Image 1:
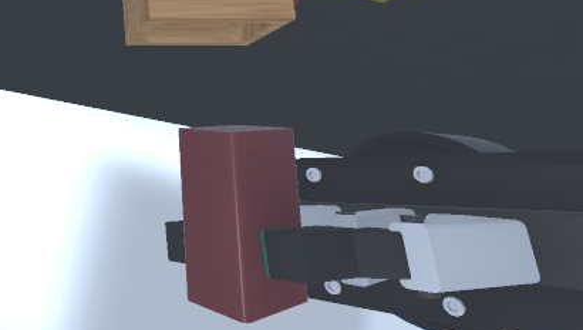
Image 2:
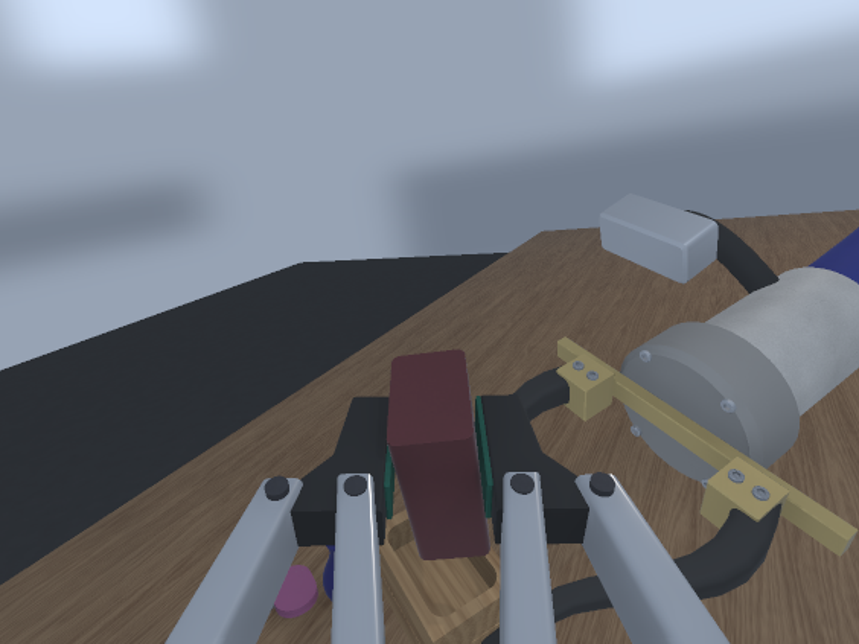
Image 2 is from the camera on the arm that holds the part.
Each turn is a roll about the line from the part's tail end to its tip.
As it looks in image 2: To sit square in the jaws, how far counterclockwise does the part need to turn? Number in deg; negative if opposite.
0
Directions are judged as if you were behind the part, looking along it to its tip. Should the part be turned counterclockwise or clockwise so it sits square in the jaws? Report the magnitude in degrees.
0°
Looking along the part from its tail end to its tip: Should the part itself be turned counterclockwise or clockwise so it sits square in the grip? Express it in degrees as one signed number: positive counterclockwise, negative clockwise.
0
